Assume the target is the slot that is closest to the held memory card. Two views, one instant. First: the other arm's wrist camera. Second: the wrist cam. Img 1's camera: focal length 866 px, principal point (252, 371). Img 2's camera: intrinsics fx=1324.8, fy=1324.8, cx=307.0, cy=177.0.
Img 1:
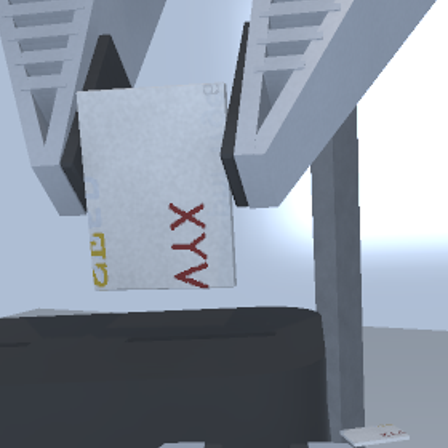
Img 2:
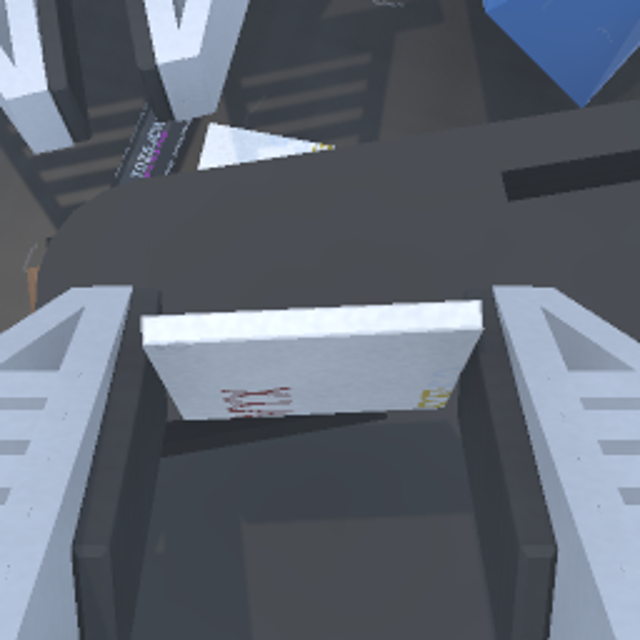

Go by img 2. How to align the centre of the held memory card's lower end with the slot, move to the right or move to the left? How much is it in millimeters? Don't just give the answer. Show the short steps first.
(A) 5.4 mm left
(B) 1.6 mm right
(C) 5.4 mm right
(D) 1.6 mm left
Bottom at (313, 403), slot at (258, 423)
Gap along the axis ≈ 8.4 mm
Pushed straight in, it lands at (313, 418)
Its miss has a component of 54.6 px to the right
Scale that way ≈ 10.1 px/mm
Offset = 54.6 / 10.1 = 5.4 mm
Answer: A
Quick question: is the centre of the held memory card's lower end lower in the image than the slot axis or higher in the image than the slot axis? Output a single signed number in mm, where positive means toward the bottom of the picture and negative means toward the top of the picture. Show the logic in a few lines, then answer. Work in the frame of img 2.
Bottom at (313, 403), slot at (258, 423)
Gap along the axis ≈ 8.4 mm
Pushed straight in, it lands at (313, 418)
Its miss has a component of 5.2 px toward the top of the picture
Scale that way ≈ 10.14 px/mm
Offset = 5.2 / 10.14 = 0.5 mm
Answer: -0.5
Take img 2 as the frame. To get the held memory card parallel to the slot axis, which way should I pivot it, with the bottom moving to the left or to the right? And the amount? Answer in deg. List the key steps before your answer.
Bottom at (313, 403)
30 mm back along its center line: (312, 328)
If it were straight, that would be at (315, 329)
The difference has a component of 3.3 px to the left
At about 13.94 px/mm, that's 3.3 / 13.94 = 0.2 mm
Its upper end leans asin(0.2 / 30) = 0° that way
Answer: 0 deg
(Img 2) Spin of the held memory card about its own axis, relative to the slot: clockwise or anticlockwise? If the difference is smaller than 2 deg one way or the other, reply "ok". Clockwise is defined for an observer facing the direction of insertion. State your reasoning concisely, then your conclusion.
Across its bottom, its midline runs from (184, 409) to (442, 396)
Matched to the slot, that would run from (185, 425) to (440, 381)
So it's rolled about 7° clockwise
Answer: Clockwise
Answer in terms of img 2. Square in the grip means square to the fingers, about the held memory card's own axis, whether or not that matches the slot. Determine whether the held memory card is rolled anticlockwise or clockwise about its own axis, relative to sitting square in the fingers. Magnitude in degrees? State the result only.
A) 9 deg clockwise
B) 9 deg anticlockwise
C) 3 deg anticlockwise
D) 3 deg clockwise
C
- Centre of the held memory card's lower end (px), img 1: (165, 288)
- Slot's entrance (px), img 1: (200, 337)
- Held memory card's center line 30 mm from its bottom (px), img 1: (151, 100)
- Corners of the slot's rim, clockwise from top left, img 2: (129, 428), (381, 385), (387, 418), (133, 462)
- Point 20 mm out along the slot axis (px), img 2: (250, 385)
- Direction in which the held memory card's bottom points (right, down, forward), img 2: [0.01, 0.34, 0.94]
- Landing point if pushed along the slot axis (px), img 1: (168, 337)
